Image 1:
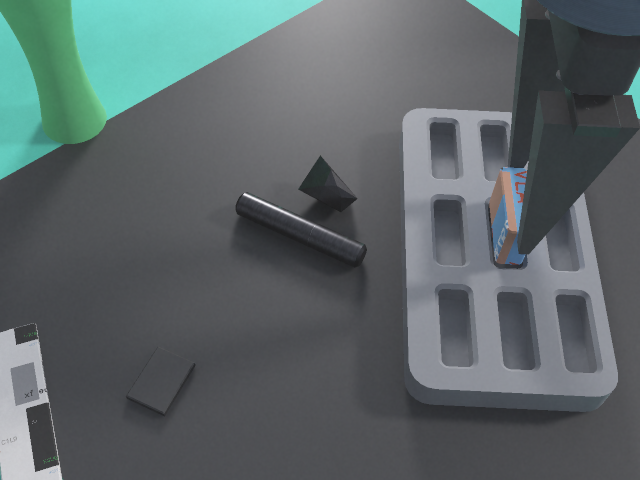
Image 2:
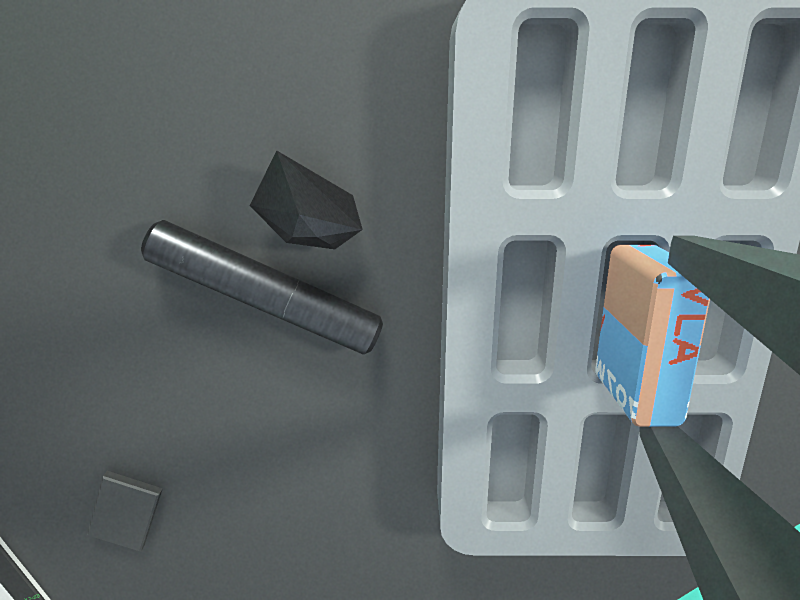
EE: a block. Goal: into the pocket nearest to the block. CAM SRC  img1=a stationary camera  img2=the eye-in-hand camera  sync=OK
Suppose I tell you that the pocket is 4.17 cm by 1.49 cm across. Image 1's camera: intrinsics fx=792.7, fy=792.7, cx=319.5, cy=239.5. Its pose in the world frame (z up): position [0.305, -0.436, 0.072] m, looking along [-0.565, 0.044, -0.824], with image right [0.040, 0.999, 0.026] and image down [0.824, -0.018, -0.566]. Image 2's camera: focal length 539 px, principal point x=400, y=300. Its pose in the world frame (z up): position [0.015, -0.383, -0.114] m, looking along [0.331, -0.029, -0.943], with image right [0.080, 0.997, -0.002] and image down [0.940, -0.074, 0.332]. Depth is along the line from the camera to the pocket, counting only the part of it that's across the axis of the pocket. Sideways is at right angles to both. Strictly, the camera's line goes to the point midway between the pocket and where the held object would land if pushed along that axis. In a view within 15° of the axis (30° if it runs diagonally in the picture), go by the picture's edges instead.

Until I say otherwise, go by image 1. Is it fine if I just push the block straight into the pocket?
Yes. It's lined up and straight, so push it straight in.
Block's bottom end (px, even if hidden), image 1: x=505, y=231
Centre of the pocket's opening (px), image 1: x=505, y=232
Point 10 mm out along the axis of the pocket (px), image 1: x=510, y=220
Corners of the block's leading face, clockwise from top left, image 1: x=490, y=201, x=513, y=202, x=520, y=264, x=496, y=263
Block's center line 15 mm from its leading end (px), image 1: x=511, y=214
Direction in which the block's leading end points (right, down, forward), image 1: [-0.03, 0.57, 0.82]
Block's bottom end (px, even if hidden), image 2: x=625, y=313
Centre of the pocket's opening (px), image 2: x=626, y=313
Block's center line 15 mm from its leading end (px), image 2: x=648, y=333
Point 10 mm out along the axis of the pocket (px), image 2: x=641, y=326
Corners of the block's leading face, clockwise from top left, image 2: x=613, y=247, x=657, y=247, x=637, y=374, x=596, y=374
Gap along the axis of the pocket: 0.2 mm
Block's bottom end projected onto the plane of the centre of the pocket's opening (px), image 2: x=625, y=312
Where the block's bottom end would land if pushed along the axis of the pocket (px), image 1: x=504, y=232
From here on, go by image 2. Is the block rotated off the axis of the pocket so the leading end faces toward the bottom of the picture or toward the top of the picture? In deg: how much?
0 degrees
